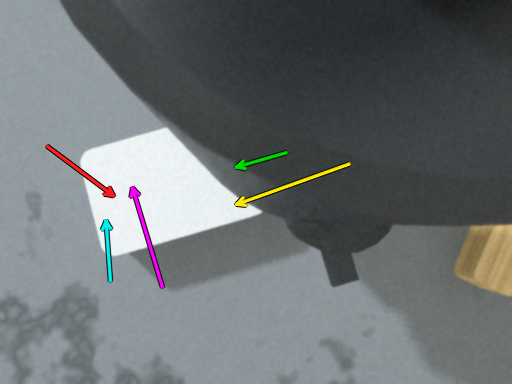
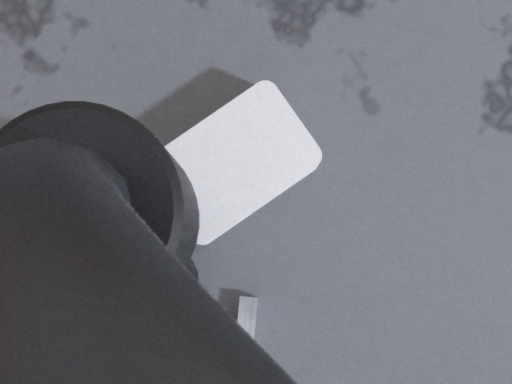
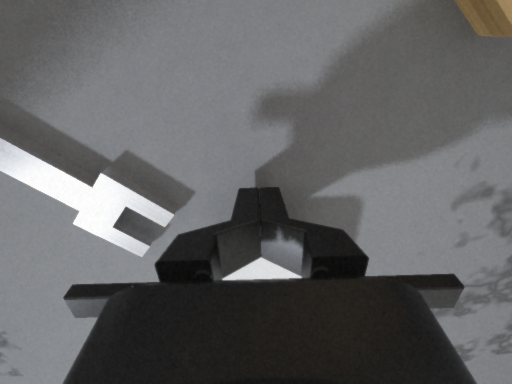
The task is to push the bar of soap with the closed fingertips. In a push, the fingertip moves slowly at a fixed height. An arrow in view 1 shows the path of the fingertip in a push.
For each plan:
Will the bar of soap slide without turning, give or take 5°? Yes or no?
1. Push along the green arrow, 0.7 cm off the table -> Yes
